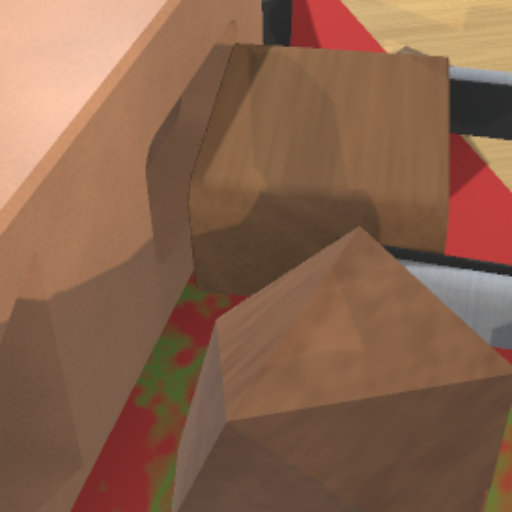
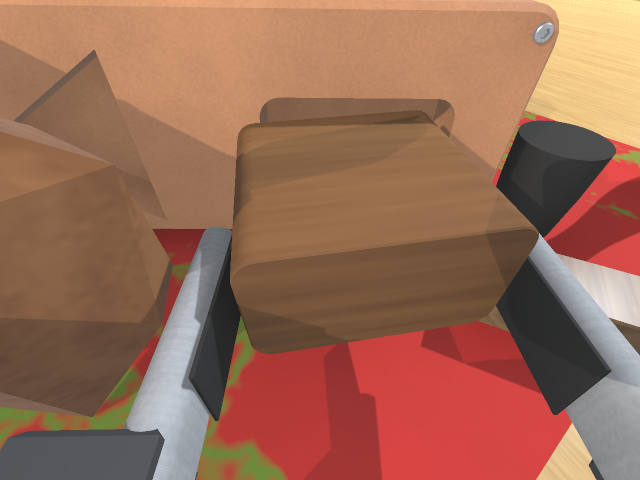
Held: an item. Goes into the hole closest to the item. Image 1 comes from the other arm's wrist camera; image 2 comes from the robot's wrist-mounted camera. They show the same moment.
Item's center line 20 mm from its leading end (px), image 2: x=350, y=208
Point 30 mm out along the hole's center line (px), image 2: x=365, y=216
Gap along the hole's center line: 6 mm
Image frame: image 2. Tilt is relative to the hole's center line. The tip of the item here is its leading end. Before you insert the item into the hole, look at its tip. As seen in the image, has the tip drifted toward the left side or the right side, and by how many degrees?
The left side, 8.3 degrees
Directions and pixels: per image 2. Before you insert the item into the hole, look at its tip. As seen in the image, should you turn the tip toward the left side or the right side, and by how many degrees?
The right side, 8.3 degrees
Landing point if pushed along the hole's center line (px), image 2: x=334, y=155
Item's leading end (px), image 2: x=335, y=166
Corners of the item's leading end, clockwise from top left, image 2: x=233, y=124, x=432, y=108, x=411, y=197, x=253, y=215
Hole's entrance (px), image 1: x=200, y=135
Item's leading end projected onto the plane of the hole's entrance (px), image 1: x=190, y=155
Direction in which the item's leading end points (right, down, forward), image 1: [-0.99, -0.07, 0.11]
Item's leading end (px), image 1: x=217, y=160
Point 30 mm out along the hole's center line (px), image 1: x=333, y=158
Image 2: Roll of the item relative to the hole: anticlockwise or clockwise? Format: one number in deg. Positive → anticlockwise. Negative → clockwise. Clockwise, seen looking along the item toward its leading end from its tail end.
1.5
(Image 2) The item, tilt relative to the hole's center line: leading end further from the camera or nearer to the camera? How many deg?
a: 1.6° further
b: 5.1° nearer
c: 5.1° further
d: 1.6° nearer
d
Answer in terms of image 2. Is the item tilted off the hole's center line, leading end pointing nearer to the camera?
Yes
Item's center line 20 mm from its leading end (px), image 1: x=311, y=167
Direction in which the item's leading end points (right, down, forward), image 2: [-0.16, -0.69, 0.71]
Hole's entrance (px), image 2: x=354, y=152
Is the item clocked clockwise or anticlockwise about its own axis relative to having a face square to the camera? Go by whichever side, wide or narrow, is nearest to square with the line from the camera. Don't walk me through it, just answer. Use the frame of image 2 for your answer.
Clockwise
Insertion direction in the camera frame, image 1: [-0.96, -0.15, 0.23]
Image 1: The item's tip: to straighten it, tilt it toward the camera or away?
Away, by 6.6°.
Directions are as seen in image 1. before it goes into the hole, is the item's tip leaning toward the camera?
yes
